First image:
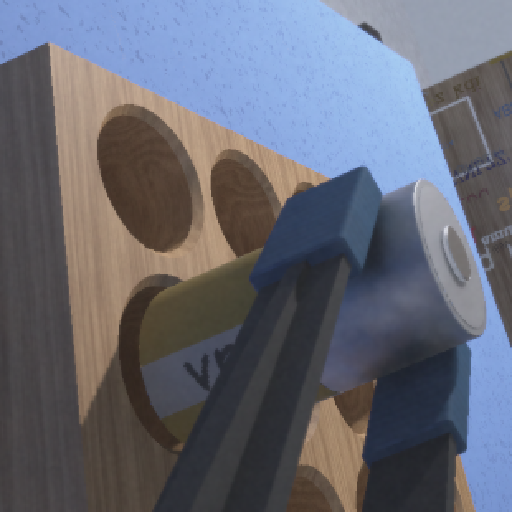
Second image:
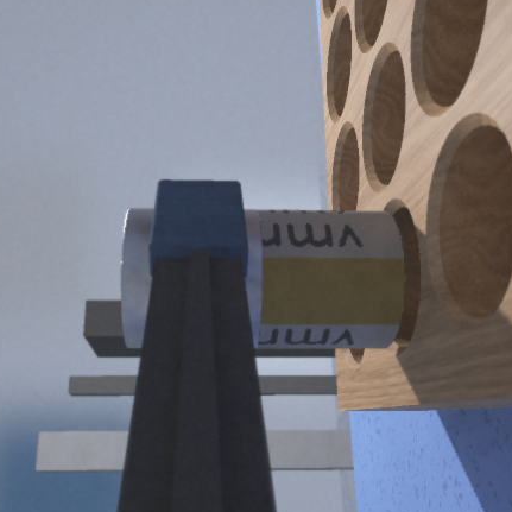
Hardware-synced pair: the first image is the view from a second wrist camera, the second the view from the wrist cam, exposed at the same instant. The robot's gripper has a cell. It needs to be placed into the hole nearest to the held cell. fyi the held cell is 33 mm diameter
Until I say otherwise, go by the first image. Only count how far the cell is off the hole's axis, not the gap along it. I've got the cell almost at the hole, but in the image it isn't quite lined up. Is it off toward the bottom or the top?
bottom
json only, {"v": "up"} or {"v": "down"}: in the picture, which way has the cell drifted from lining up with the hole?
{"v": "down"}
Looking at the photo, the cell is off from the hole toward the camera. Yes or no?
Yes
